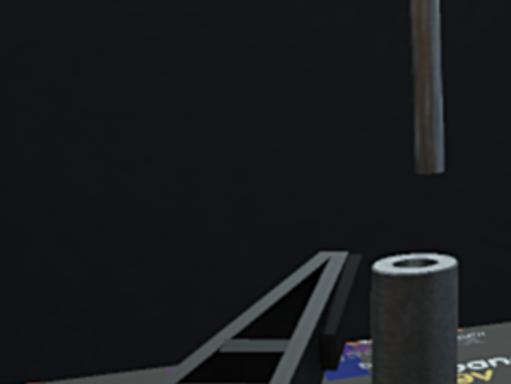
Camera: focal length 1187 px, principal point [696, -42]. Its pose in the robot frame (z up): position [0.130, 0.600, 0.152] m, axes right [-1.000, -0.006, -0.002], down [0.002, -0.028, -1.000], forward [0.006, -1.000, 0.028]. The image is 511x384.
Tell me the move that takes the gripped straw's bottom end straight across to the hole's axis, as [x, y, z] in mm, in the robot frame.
[3.3, -3.0, 0.0]

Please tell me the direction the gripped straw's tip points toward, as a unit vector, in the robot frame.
[-0.04, 0.01, -1.00]

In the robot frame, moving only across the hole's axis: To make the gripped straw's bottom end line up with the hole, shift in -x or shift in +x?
+x

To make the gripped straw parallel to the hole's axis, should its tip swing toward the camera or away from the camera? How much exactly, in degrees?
Away, 1°

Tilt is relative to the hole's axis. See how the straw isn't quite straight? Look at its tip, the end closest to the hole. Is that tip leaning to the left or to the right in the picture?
Right

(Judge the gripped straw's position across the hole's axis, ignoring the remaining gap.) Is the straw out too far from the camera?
No

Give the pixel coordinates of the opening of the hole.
[415, 263]

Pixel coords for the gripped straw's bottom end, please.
[429, 171]

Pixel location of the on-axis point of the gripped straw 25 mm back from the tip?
[425, 34]

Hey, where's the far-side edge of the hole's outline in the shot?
[415, 258]

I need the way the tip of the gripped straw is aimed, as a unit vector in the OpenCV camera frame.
[0.04, 1.00, -0.04]

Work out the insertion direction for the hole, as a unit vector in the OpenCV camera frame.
[0.00, 1.00, -0.03]

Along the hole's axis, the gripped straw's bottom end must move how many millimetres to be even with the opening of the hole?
17.2 mm

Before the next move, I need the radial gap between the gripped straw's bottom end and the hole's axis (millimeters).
4.4 mm
